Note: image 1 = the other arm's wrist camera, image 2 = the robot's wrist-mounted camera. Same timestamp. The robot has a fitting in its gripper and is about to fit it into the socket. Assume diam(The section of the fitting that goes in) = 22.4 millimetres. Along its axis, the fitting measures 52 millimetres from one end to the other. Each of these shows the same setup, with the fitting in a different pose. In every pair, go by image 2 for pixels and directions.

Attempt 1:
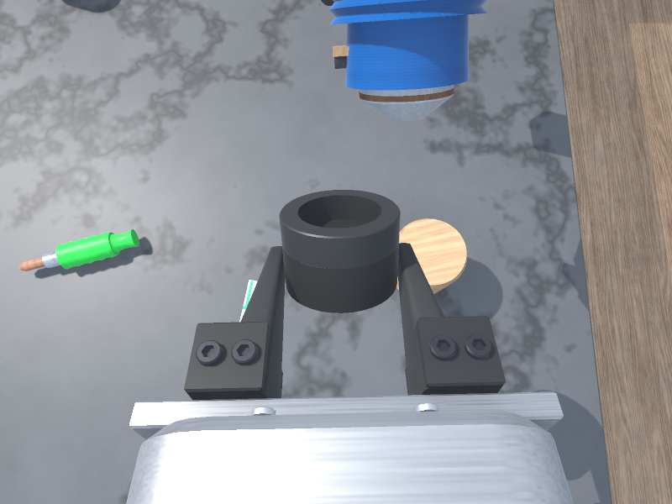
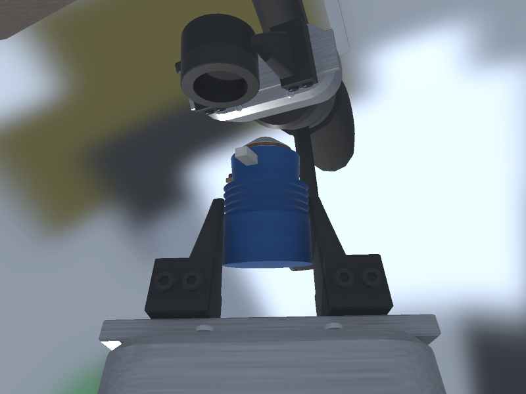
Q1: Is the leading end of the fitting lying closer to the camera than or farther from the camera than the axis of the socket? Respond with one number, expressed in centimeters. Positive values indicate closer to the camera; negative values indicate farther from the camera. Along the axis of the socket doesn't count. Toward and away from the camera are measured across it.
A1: 0.08
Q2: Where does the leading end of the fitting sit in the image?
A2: (265, 141)
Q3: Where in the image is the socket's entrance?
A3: (220, 87)

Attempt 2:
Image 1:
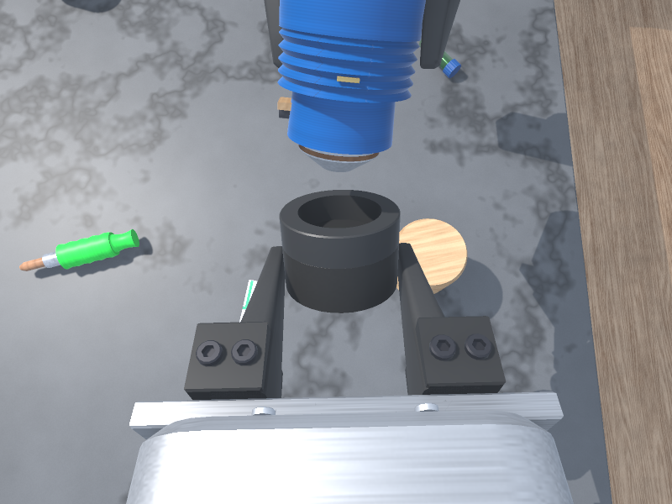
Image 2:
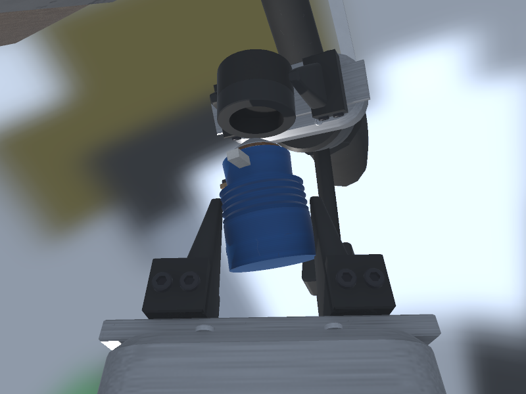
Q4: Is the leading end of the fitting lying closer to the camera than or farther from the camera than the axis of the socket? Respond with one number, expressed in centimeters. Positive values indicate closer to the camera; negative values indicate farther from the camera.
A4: 0.29
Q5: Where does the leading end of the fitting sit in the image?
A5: (253, 143)
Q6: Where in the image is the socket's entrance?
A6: (256, 121)
